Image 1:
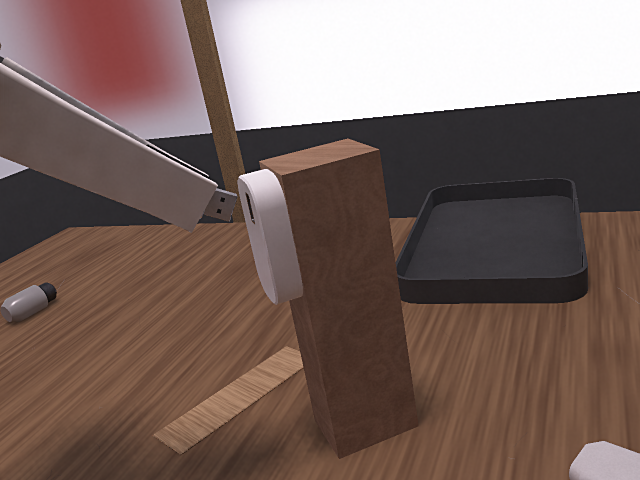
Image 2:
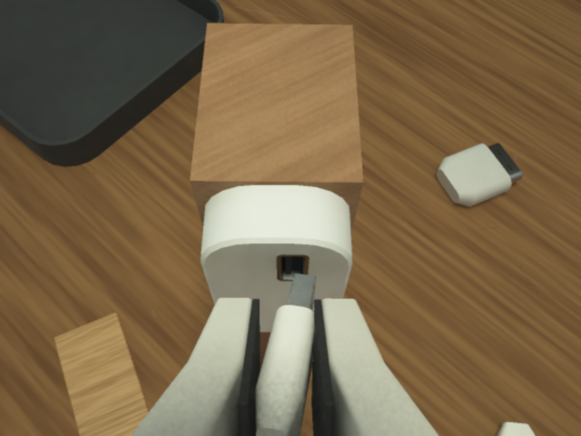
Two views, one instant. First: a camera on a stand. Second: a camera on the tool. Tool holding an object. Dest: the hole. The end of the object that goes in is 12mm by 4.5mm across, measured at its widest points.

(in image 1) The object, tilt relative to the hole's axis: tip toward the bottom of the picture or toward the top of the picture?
Down

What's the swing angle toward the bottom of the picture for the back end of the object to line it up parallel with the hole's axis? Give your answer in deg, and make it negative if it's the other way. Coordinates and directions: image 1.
31

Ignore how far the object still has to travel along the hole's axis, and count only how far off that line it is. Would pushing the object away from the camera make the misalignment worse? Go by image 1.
No
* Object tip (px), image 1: x=233, y=207
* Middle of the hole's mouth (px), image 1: x=250, y=208
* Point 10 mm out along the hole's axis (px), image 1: x=228, y=214
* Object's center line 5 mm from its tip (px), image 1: x=222, y=204
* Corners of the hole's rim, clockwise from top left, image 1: x=245, y=193, x=248, y=196, x=254, y=222, x=251, y=220
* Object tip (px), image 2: x=303, y=296
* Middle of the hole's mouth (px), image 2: x=292, y=268
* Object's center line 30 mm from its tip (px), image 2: x=278, y=413
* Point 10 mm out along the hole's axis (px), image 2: x=292, y=312
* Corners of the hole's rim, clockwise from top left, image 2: x=280, y=256, x=305, y=256, x=303, y=279, x=281, y=279
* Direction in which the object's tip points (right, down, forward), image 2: [0.15, -0.52, 0.84]
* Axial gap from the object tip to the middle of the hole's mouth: 7.7 mm
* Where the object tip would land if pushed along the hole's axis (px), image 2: x=303, y=263
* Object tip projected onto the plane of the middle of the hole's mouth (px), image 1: x=250, y=203
